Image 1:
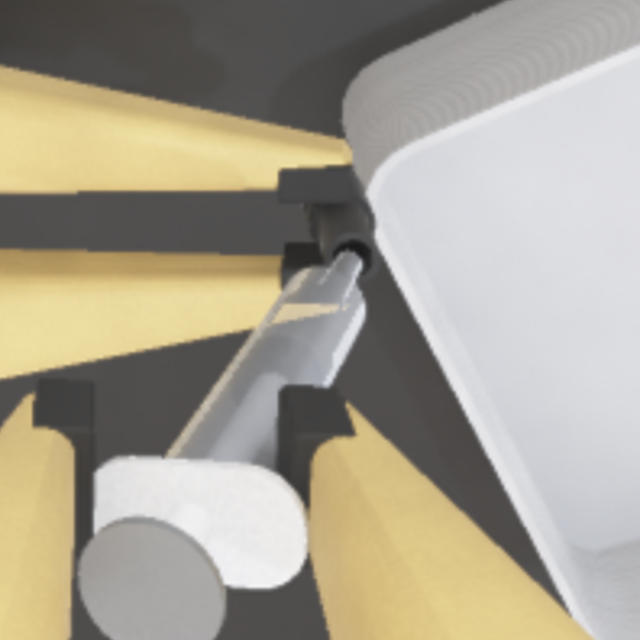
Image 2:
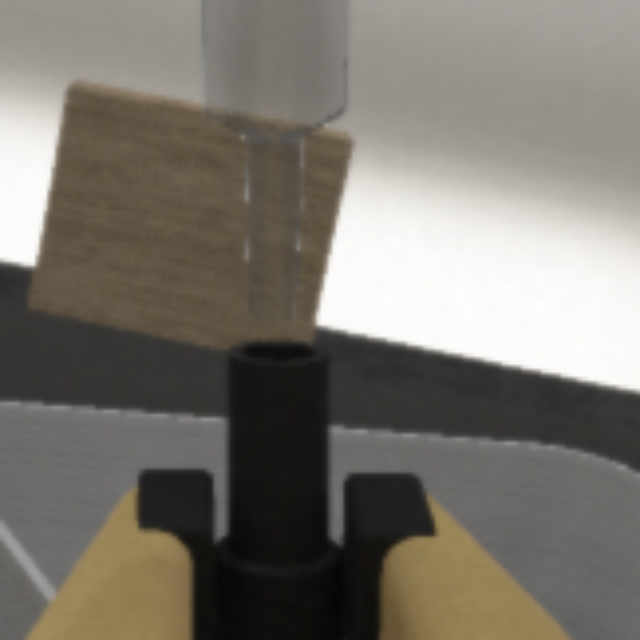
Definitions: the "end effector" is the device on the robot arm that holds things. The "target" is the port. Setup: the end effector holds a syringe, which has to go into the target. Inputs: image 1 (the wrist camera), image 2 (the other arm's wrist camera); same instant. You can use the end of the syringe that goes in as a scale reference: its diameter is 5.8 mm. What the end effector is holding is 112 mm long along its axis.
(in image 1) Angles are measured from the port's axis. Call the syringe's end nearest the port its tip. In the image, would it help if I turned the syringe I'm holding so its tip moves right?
No
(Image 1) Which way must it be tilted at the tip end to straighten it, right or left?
left
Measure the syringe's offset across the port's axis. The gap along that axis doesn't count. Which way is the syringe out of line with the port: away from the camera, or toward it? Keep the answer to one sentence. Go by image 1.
It is out of line toward the camera.
